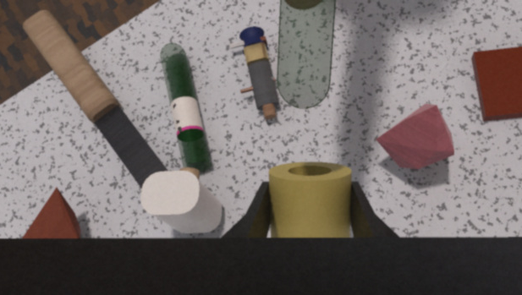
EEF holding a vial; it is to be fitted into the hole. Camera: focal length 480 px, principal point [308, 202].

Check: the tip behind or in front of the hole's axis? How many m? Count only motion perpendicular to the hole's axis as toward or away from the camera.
In front, 0.027 m

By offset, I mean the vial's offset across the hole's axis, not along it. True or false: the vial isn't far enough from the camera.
True

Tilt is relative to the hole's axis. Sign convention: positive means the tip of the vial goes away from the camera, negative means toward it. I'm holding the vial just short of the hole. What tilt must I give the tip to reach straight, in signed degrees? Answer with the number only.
3.6

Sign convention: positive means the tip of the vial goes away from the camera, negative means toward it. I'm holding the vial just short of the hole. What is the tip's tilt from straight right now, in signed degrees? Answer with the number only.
-3.6

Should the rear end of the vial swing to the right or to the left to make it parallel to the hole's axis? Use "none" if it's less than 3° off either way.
Left

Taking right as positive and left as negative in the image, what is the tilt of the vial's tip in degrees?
-3.8°

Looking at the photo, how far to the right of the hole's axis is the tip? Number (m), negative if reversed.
-0.002

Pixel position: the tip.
[302, 108]

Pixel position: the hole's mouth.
[310, 170]

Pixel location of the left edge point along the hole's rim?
[288, 170]

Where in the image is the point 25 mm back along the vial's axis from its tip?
[307, 11]

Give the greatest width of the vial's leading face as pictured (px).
11 px

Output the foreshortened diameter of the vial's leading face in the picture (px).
0 px

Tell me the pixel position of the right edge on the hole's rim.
[331, 170]

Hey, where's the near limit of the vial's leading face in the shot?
[302, 108]

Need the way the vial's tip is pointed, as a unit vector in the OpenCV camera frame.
[-0.06, 0.97, 0.23]

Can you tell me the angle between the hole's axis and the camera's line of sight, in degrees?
76.7°

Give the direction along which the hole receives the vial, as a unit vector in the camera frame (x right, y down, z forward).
[0.01, 0.96, 0.30]

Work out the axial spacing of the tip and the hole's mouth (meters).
0.024 m

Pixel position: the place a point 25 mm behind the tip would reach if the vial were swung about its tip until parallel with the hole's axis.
[301, 10]
